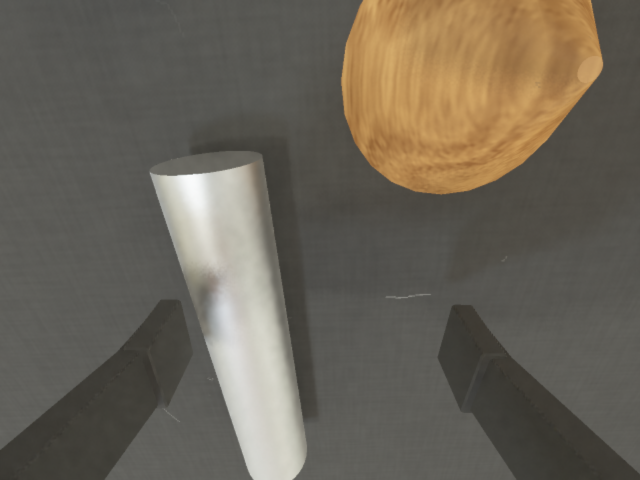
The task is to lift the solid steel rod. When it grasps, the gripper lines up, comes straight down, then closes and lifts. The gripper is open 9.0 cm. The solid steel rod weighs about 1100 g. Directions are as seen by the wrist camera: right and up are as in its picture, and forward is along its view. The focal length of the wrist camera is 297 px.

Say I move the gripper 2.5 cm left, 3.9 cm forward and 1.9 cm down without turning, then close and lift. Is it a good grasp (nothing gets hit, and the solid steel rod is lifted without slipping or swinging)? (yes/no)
yes
